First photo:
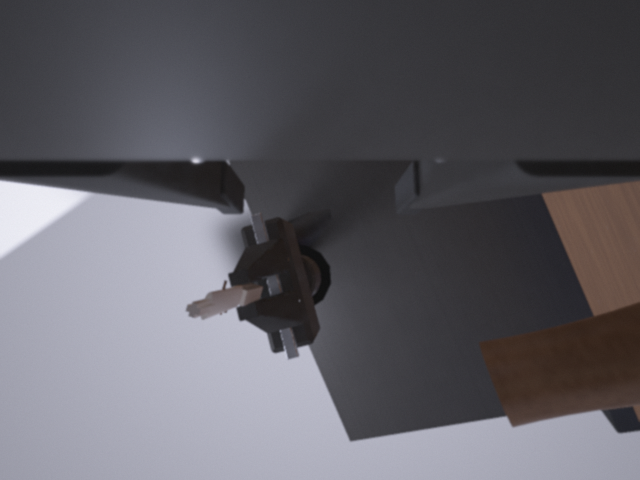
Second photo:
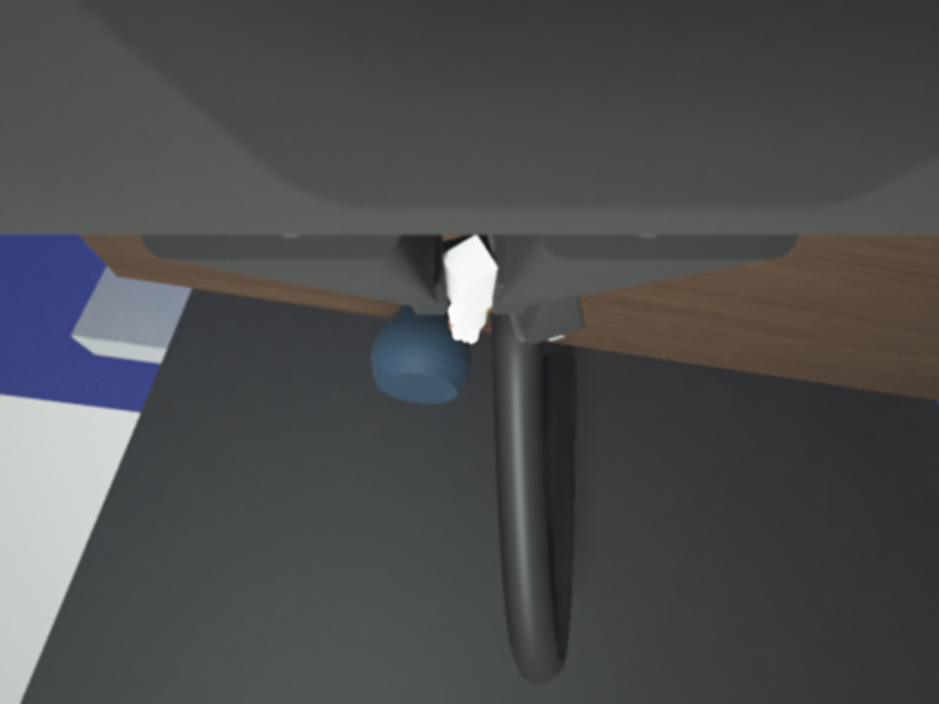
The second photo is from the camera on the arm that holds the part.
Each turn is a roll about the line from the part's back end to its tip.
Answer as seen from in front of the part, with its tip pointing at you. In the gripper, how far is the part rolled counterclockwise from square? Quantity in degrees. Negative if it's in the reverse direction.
-31
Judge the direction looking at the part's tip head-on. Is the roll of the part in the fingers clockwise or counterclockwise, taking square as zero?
clockwise
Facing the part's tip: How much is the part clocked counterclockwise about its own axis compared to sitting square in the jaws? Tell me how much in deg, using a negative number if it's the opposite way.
-31
